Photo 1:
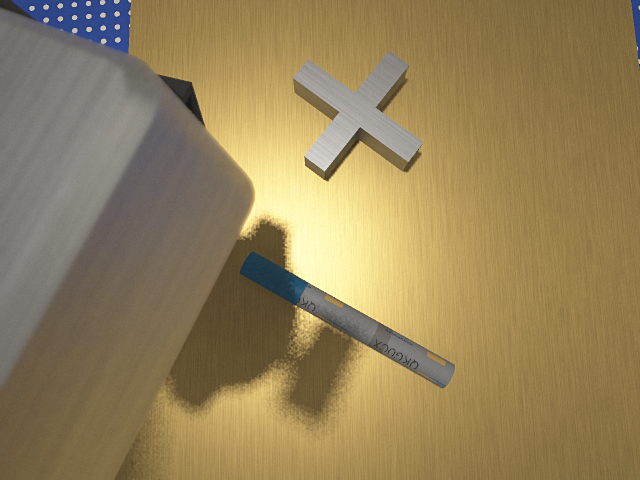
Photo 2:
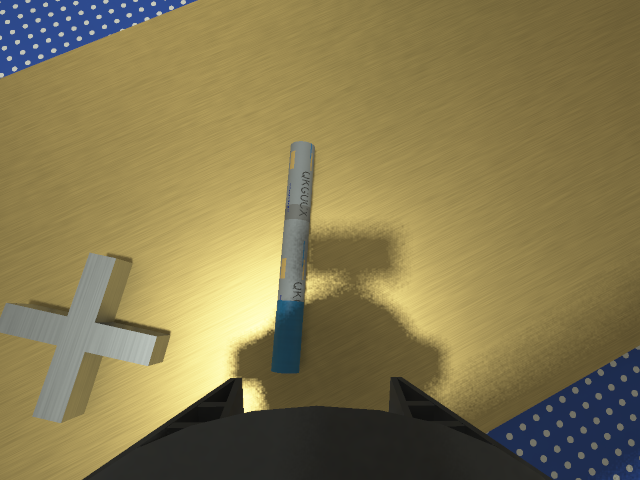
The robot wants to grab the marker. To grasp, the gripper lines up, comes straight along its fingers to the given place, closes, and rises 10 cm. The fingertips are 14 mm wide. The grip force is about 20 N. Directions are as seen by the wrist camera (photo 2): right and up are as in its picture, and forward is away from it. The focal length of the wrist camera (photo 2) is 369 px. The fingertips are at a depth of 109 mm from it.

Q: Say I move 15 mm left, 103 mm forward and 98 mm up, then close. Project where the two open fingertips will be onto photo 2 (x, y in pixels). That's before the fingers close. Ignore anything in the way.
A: [254, 150] and [329, 150]

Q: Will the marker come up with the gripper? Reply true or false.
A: false
